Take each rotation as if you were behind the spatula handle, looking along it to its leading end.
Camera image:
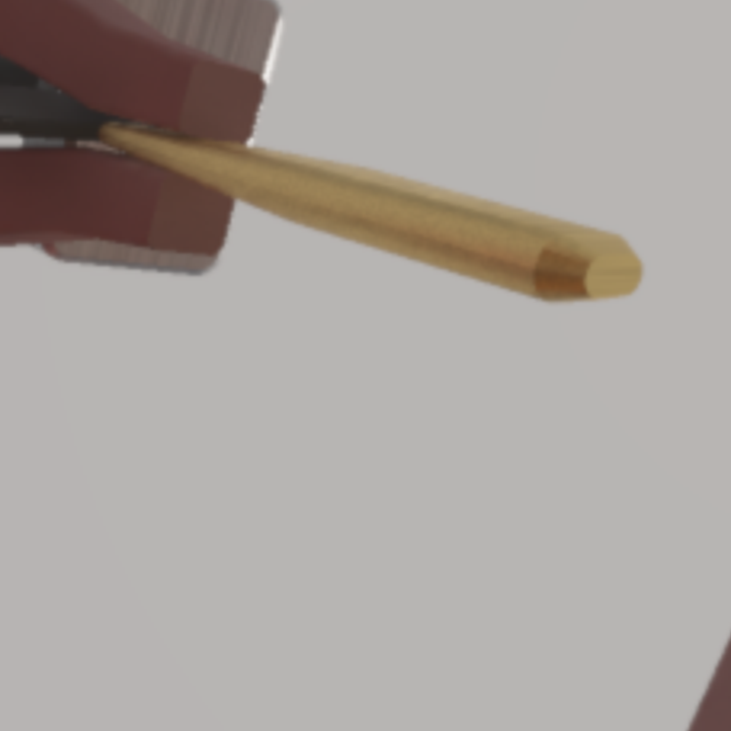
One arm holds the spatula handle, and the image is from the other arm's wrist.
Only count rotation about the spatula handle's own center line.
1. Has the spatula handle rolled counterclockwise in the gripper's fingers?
No
